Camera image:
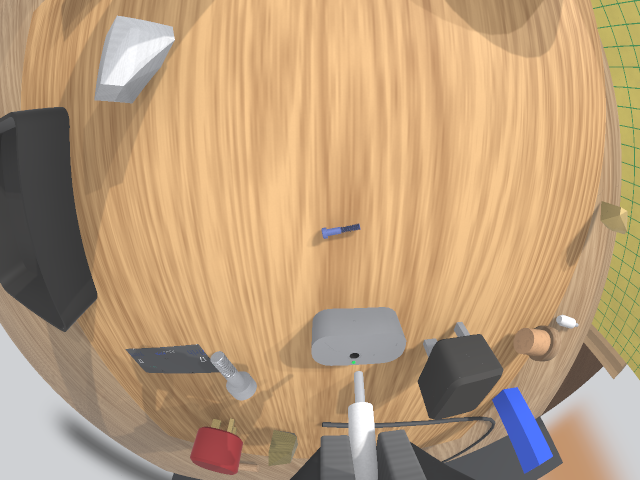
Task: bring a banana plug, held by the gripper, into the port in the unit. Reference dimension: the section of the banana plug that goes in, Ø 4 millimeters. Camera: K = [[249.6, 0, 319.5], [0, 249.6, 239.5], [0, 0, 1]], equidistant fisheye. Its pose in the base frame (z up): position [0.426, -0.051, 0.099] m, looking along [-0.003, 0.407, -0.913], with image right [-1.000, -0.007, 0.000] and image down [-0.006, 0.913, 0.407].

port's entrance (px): (354, 355)
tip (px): (358, 372)
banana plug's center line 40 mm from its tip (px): (362, 458)
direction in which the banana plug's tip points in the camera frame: [0.06, -0.40, 0.91]

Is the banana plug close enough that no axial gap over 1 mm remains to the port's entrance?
no
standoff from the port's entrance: 14.1 mm
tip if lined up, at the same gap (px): (357, 378)
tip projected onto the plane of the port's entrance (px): (355, 349)
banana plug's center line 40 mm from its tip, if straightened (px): (369, 458)

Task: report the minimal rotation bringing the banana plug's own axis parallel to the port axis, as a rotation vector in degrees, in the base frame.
[0, -3, 0]

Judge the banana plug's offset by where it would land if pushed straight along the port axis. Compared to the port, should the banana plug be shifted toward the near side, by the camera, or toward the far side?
Toward the far side, 4.9 mm.

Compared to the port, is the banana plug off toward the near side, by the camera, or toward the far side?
Toward the near side, 4.9 mm.

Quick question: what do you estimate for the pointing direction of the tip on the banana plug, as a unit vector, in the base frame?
[-0.06, 0.00, -1.00]

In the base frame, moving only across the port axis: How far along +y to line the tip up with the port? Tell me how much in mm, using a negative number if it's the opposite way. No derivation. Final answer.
5.0

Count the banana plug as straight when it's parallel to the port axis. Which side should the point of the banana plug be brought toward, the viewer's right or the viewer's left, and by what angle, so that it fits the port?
The viewer's left, 3°

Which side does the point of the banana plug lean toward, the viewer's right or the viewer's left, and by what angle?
The viewer's right, 3°

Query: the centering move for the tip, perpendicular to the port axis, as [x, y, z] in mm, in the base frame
[-0.2, 5.0, 0.0]

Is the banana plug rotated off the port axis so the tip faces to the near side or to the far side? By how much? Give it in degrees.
far side, 1 deg
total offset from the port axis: 5.0 mm
